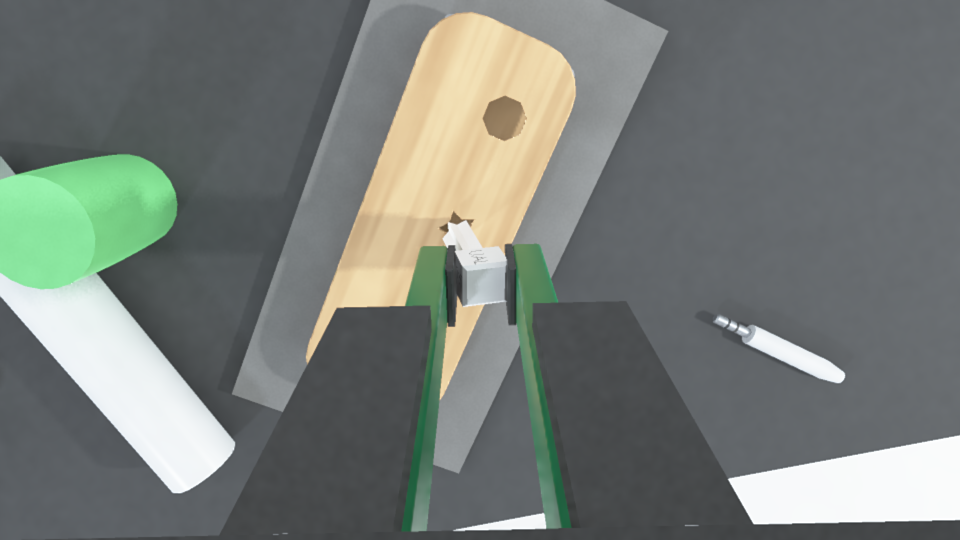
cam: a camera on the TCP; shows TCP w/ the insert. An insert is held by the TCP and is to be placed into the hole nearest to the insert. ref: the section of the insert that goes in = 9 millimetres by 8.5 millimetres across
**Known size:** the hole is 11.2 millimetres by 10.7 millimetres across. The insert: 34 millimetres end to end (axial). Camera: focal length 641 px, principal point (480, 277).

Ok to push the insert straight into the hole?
No. Swing the insert's rear end 13 deg left and 12 deg up in the image, pivoting on its tip. Roll it 24 deg clockwise, as seen from its rear end. Then push it straight in.
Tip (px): (457, 232)
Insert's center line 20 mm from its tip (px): (473, 262)
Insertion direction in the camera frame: [-0.04, -0.28, 0.96]
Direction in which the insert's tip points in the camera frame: [-0.25, -0.46, 0.85]
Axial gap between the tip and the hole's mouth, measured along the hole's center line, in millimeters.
Unclear from nearly end-on: roughly 0 to 14 mm. A look from the side would settle it.
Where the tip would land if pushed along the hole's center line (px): (457, 230)
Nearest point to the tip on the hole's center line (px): (457, 231)
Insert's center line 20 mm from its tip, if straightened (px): (457, 248)
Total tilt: 17 deg
